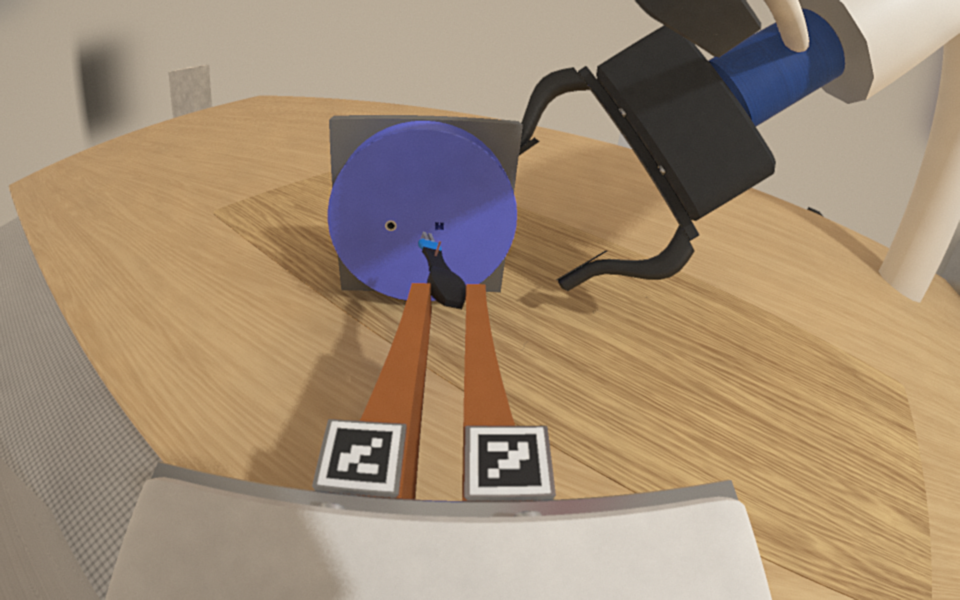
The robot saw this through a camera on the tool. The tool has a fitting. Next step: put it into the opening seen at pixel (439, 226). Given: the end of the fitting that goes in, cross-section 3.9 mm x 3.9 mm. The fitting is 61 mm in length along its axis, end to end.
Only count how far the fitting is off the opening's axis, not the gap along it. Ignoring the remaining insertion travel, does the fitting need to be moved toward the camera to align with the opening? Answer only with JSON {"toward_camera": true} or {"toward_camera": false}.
{"toward_camera": false}

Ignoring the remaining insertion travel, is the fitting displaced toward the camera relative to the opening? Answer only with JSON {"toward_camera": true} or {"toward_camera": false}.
{"toward_camera": true}

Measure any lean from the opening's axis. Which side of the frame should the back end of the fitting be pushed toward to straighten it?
Left

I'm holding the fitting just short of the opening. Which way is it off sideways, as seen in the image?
Left.

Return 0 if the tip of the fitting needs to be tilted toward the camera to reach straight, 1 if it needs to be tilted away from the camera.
0

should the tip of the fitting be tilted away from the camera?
no
